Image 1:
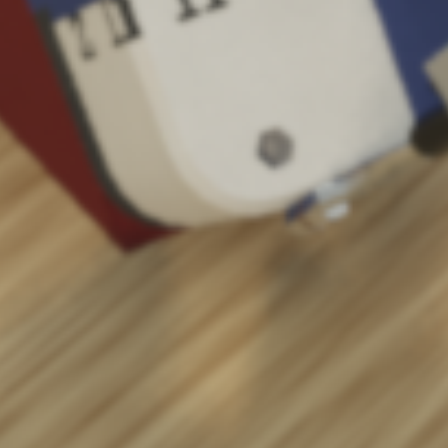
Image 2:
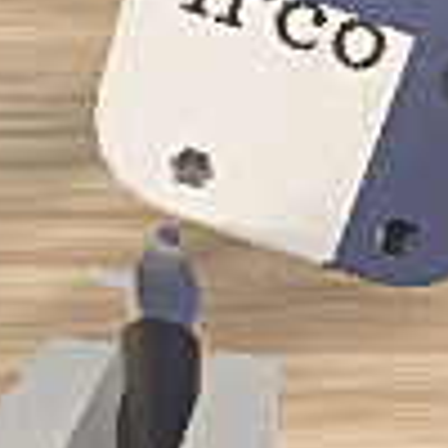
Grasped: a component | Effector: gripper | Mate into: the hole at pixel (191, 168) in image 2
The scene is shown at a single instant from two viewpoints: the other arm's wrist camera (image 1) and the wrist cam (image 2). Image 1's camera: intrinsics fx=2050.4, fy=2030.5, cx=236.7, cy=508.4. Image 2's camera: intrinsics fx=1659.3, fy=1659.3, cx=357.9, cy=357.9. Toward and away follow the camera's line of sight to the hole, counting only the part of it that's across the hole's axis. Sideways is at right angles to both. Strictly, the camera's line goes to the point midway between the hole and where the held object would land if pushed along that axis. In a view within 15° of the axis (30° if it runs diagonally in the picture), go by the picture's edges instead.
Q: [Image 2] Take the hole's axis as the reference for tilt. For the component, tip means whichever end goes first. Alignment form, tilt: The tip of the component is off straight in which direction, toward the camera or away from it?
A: The tip is off straight by 11° away from the camera.
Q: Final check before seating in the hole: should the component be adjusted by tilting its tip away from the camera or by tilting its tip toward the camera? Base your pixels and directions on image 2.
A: It should be adjusted by tilting its tip 11° toward the camera.
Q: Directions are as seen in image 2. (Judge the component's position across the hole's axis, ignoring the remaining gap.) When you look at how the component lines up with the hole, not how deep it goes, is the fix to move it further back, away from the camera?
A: No
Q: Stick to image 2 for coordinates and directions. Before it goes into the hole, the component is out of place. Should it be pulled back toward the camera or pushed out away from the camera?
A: Pulled back
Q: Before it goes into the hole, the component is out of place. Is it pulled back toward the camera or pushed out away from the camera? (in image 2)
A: Pushed out
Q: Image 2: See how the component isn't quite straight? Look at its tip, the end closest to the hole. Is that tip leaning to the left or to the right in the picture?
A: Left
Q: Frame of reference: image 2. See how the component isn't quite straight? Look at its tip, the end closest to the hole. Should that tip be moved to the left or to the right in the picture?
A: Right
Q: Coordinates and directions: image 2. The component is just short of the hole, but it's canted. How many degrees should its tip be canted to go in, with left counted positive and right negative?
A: -6°
